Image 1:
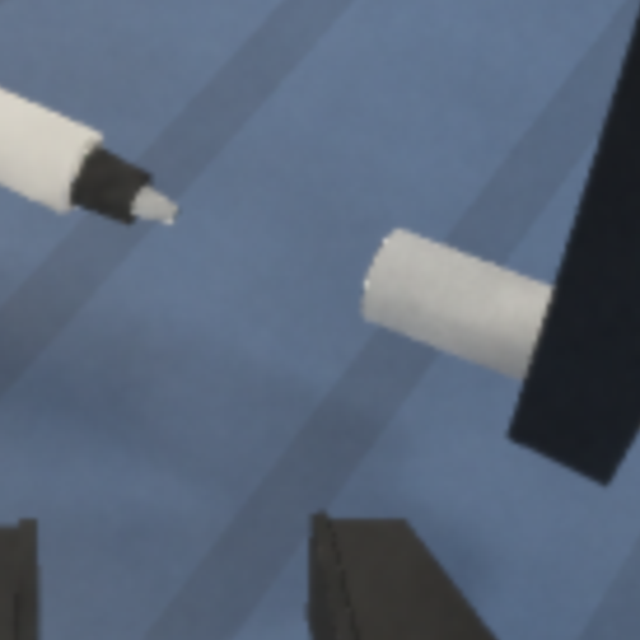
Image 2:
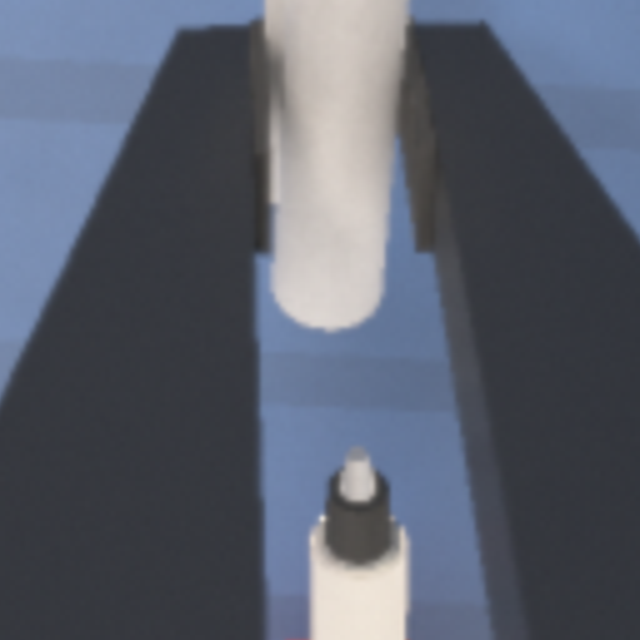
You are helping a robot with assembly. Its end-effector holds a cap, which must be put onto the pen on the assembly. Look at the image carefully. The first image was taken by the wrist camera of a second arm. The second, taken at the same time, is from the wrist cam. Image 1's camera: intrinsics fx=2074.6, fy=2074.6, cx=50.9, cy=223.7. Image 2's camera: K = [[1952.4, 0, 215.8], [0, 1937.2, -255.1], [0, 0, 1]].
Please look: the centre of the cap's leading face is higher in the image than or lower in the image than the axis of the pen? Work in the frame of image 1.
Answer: higher
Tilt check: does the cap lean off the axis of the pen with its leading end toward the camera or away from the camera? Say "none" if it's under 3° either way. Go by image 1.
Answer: away
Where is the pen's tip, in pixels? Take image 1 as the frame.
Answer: (175, 216)
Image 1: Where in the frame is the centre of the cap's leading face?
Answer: (381, 273)
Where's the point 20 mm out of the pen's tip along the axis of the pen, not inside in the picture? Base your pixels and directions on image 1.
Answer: (328, 285)
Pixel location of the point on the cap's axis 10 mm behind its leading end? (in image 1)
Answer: (460, 304)
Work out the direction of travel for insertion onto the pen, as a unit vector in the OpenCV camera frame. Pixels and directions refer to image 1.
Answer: [-0.87, -0.41, 0.27]
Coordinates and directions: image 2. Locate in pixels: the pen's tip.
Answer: (357, 454)
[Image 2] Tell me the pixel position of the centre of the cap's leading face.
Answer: (326, 288)
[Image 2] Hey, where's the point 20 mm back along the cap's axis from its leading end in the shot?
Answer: (336, 146)
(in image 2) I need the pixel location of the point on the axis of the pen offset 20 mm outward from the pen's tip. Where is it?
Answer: (356, 310)
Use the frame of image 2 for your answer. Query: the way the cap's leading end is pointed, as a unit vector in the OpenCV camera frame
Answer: [-0.02, 0.84, 0.54]
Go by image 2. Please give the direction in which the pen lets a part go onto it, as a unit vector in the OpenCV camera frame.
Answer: [0.04, 0.91, 0.41]
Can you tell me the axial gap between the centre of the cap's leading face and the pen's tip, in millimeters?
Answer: 25.0
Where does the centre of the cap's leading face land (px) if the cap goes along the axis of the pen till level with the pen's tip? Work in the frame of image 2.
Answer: (330, 471)
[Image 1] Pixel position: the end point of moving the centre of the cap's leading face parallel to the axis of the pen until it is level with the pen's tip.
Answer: (189, 187)
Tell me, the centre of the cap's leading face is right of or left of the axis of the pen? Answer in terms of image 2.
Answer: left
